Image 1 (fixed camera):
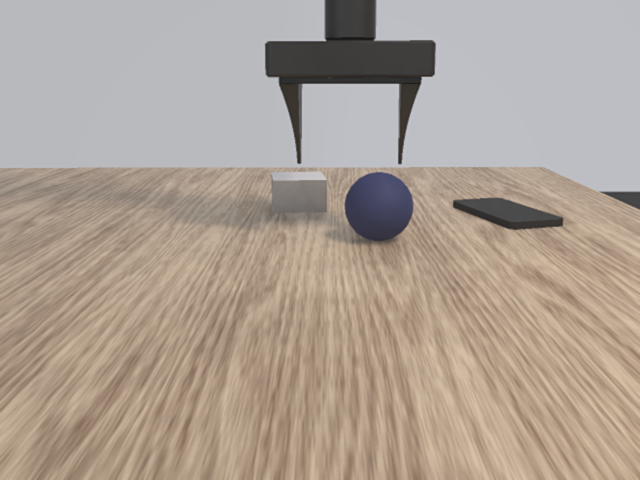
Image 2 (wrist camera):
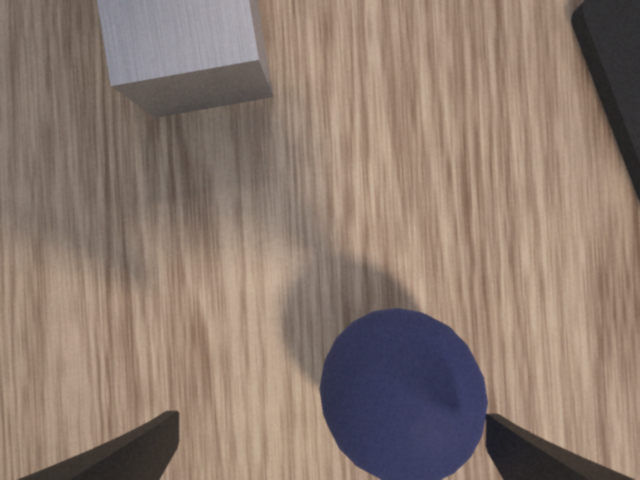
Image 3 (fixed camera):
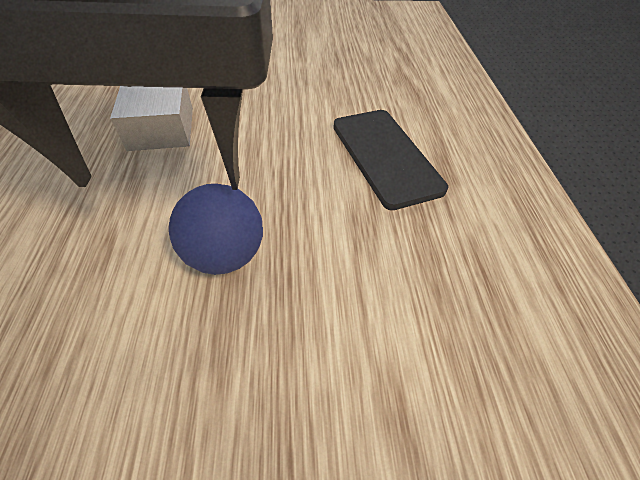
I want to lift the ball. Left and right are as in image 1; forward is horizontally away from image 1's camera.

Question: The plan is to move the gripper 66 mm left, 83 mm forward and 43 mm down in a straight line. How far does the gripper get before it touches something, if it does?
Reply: All the way
